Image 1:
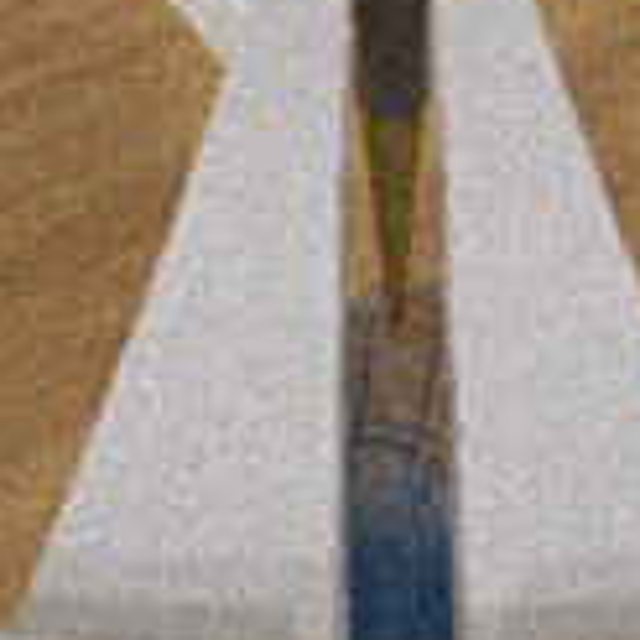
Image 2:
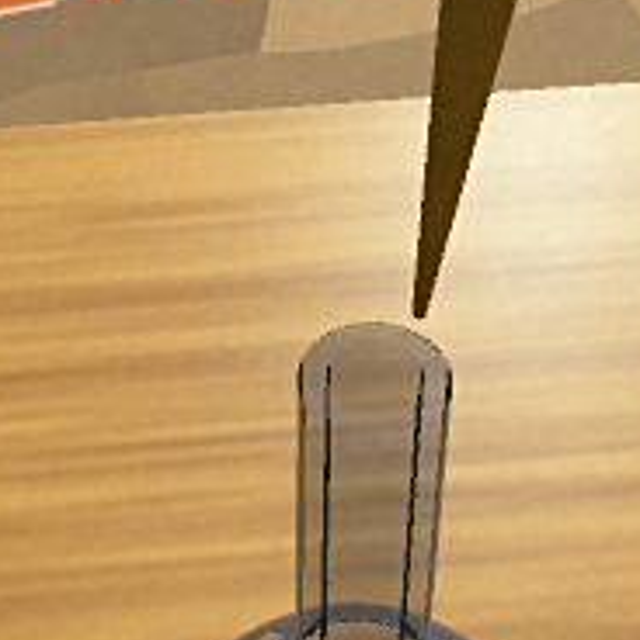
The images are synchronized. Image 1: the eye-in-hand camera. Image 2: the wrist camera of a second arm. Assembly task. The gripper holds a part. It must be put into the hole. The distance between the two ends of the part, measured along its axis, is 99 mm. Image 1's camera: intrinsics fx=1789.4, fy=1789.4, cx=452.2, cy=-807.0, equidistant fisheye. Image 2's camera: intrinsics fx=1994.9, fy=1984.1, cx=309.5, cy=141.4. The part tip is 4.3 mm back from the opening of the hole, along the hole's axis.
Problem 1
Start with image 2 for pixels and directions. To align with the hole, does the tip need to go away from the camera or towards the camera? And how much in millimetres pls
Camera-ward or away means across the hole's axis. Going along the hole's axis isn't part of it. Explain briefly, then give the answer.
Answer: Image 2: tip at (419, 313), hole at (375, 376)
Image 1: tip at (395, 329), hole at (407, 321)
Let g be the gap along the axis, d the offset away from image 2's camera, and s the offset to the right in image 2
s ≈ 2.9 mm
In image 2 it looks 4.7 mm out along the axis: 0.64 g + 0.77 d - 0.01 s = 4.7
In image 1 it looks -1.0 mm out along the axis: 0.51 g - 0.7 d - 0.5 s = -1.0
Solving: g = 4.3 mm, d = 2.5 mm
=> towards, 2.5 mm
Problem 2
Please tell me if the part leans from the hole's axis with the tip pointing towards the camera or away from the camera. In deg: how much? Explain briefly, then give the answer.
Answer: Tip at (419, 313)
20 mm back along its center line: (454, 123)
If it were straight, that would be at (433, 111)
The difference has a component of 9.8 px towards the camera
At about 10.23 px/mm, that's 9.8 / 10.23 = 1.0 mm
Its tail end leans asin(1.0 / 20) = 3° that way, so its tip points away from the camera
=> away, 3 degrees
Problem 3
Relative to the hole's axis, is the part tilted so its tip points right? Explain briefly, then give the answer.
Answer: Tip at (419, 313)
20 mm back along its center line: (454, 123)
If it were straight, that would be at (433, 111)
The difference has a component of 22.1 px right
At about 15.29 px/mm, that's 22.1 / 15.29 = 1.4 mm
Its tail end leans asin(1.4 / 20) = 4° that way, so its tip points left
=> no
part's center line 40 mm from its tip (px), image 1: (392, 79)
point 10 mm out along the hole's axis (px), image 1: (415, 270)
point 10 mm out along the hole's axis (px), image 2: (379, 284)
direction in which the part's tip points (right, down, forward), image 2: [-0.08, 0.69, 0.72]
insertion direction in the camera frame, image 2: [-0.01, 0.73, 0.69]
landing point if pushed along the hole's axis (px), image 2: (416, 352)
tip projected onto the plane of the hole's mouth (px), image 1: (392, 351)
